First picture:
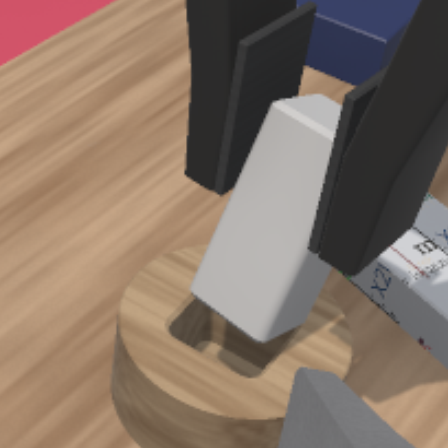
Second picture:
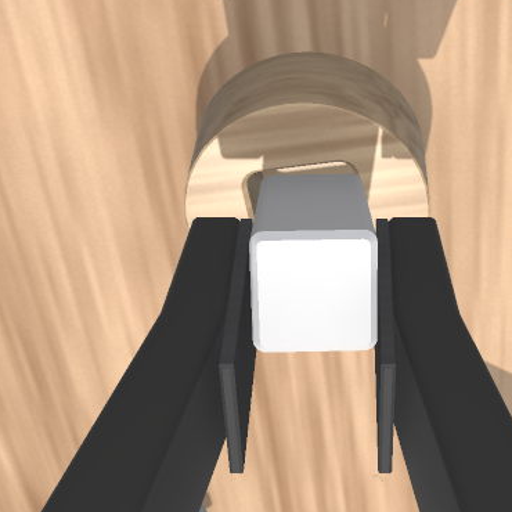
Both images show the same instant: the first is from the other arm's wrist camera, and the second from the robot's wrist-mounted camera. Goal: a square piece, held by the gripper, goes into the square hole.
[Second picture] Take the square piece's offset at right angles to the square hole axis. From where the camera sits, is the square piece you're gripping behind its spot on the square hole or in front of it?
In front
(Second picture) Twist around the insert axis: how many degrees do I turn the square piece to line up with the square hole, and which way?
8°, counterclockwise
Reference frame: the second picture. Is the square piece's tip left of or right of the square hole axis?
right
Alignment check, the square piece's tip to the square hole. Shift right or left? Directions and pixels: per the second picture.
left
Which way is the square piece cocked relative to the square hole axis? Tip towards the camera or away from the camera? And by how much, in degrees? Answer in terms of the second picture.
away, 21°
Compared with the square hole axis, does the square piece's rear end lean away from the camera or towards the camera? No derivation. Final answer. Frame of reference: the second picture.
towards
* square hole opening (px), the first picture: [233, 323]
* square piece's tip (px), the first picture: [245, 309]
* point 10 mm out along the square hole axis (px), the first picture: [240, 290]
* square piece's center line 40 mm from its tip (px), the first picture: [321, 149]
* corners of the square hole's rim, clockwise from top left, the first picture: [215, 273], [302, 318], [254, 379], [164, 328]
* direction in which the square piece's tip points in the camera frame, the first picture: [-0.31, 0.88, 0.37]
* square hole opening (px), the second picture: [306, 214]
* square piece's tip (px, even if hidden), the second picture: [312, 222]
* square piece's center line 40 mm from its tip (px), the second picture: [314, 280]
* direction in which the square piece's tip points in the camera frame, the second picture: [-0.04, -0.31, 0.95]
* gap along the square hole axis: 4.6 mm
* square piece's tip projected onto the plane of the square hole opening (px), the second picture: [313, 209]
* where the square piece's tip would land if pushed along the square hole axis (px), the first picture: [242, 324]
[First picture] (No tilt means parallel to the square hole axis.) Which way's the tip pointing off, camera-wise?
Toward the camera.
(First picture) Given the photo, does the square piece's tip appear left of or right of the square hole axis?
right
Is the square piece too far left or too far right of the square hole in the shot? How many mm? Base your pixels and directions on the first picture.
Right, 1.7 mm
